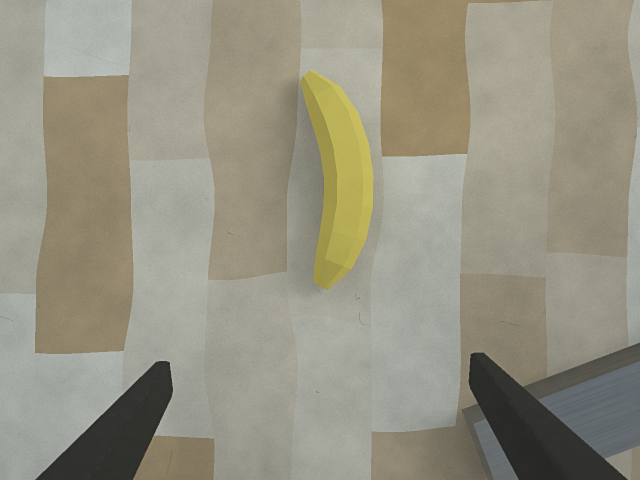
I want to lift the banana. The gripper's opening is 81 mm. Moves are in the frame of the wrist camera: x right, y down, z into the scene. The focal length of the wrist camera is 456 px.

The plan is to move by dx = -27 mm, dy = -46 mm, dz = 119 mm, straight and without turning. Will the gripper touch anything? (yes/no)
yes
